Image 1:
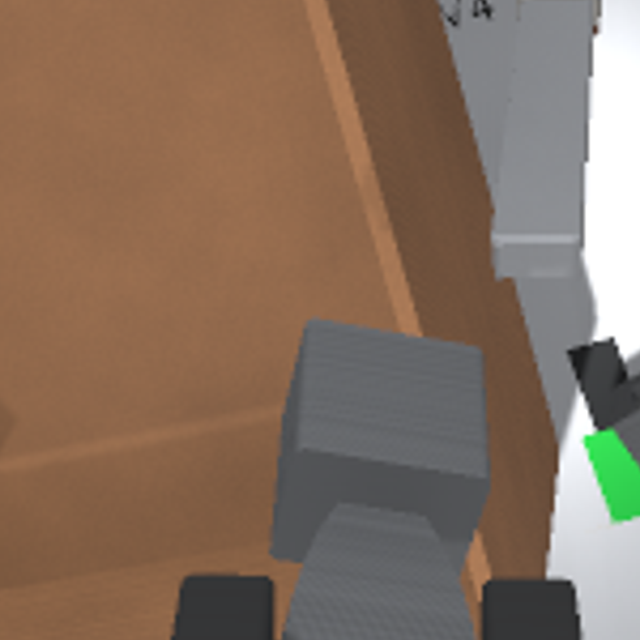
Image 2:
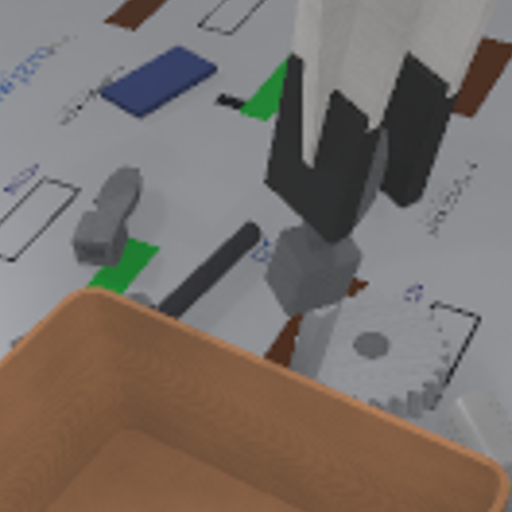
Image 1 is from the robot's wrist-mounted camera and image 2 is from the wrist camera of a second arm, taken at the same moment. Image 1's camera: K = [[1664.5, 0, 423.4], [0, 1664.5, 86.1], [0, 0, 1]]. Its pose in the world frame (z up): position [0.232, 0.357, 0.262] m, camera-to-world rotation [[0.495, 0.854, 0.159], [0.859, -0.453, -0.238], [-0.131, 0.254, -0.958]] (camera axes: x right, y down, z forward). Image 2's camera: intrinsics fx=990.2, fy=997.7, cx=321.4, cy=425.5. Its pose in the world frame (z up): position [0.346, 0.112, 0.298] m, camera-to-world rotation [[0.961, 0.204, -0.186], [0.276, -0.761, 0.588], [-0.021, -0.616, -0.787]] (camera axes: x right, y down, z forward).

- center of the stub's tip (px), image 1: [536, 260]
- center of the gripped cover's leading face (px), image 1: [381, 384]
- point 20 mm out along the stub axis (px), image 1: [526, 377]
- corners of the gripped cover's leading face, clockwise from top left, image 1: [307, 314], [485, 346], [451, 450], [280, 421]
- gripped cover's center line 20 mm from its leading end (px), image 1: [378, 529]
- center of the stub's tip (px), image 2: [325, 302]
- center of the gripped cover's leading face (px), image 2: [303, 289]
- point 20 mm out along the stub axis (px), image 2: [338, 262]
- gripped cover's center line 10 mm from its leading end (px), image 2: [313, 266]
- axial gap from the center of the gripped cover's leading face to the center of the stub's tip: 20.7 mm
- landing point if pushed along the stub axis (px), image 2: [292, 330]
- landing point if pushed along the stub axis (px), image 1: [405, 264]
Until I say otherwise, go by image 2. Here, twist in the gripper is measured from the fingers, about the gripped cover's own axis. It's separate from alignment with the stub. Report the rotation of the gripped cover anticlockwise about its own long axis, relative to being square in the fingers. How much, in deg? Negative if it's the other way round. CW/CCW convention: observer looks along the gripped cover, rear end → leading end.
-12
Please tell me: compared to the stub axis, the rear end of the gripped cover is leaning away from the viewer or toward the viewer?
away
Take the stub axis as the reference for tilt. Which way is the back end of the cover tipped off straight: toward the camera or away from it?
The back end is tipped away from the camera.
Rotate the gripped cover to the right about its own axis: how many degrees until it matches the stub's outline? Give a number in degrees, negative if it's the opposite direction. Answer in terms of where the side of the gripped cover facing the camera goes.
18
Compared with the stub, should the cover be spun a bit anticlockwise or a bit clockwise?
anticlockwise
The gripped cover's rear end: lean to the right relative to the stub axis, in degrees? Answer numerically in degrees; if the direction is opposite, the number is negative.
4
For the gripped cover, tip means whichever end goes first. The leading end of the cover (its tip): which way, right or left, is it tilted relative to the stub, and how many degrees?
Left, 4°
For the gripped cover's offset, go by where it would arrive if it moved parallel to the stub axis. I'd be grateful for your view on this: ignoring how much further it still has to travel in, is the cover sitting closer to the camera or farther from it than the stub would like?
closer
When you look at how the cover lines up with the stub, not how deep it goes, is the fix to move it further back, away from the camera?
Yes
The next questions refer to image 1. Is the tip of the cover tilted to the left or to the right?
The tip is tilted to the left.
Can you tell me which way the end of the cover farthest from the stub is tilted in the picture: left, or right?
Right
